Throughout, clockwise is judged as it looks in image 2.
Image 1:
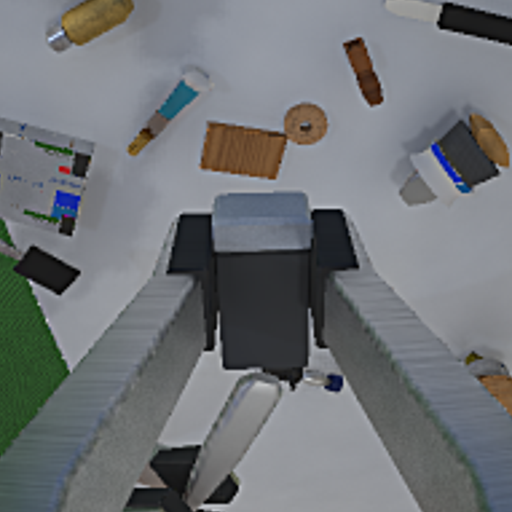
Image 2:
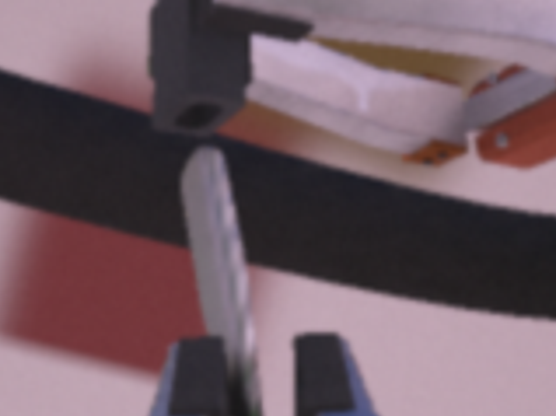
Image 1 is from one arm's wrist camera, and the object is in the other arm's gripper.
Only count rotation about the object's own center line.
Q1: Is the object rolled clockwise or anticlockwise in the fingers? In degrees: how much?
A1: Clockwise, 29°

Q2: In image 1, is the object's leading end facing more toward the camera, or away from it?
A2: Toward
